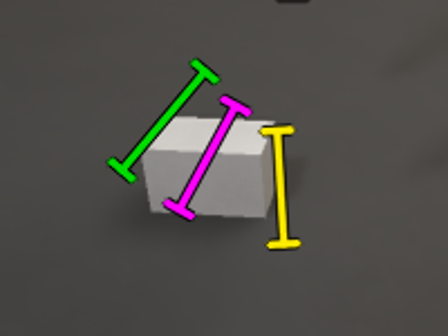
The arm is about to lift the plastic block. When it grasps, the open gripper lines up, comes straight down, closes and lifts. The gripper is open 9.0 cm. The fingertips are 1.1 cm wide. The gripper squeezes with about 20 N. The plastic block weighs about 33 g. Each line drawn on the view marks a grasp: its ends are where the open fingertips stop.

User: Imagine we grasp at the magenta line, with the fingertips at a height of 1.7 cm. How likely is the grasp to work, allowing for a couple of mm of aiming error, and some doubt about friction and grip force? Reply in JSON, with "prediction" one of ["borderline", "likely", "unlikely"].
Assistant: {"prediction": "likely"}
